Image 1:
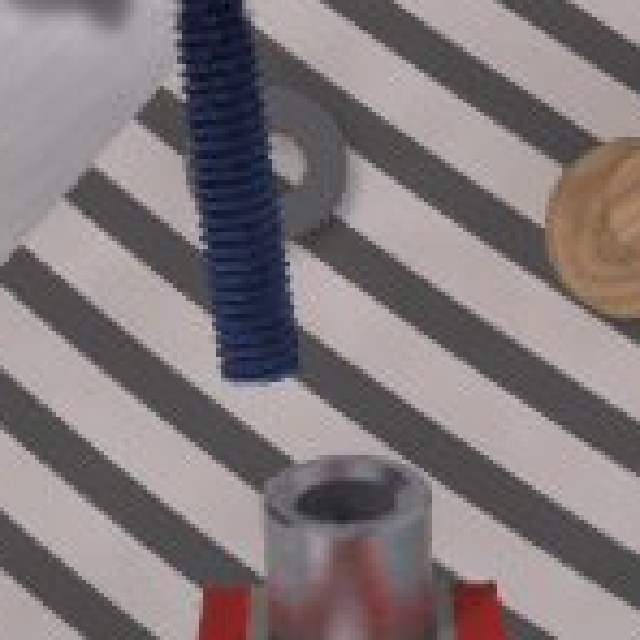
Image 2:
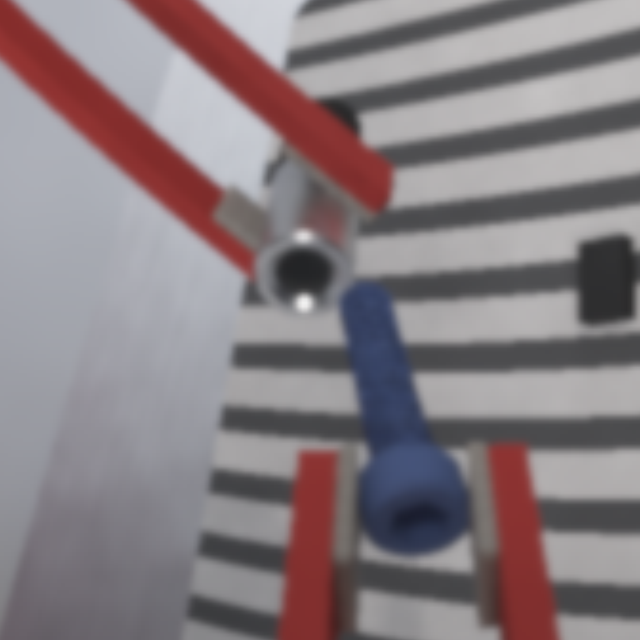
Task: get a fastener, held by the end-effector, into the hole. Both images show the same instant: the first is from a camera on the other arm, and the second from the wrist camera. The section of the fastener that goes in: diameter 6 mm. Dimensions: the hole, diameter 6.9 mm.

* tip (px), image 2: (364, 302)
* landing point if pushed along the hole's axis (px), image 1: (265, 461)
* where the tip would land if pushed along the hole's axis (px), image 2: (366, 269)
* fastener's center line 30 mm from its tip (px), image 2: (405, 469)
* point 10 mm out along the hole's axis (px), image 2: (297, 322)
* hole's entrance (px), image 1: (346, 490)
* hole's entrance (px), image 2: (303, 277)

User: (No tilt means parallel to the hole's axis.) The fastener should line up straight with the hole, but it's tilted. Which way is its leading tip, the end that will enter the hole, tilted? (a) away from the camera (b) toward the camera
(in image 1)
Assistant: b

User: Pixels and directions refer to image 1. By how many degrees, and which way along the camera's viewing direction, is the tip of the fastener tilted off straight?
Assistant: 6° toward the camera

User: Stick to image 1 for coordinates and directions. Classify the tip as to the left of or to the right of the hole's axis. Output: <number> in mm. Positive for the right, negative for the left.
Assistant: -6

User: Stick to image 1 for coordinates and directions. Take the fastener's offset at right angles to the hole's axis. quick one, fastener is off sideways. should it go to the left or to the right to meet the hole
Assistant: to the right
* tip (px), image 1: (261, 372)

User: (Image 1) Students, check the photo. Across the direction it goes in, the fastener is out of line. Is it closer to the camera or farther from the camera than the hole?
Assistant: Farther

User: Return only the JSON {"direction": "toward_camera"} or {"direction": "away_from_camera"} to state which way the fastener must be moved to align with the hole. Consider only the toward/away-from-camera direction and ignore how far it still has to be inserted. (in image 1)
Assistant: {"direction": "toward_camera"}
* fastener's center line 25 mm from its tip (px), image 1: (214, 29)

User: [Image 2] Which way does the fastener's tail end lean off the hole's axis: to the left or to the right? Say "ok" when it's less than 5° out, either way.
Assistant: right

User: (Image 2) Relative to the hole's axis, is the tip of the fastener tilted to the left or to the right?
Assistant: left
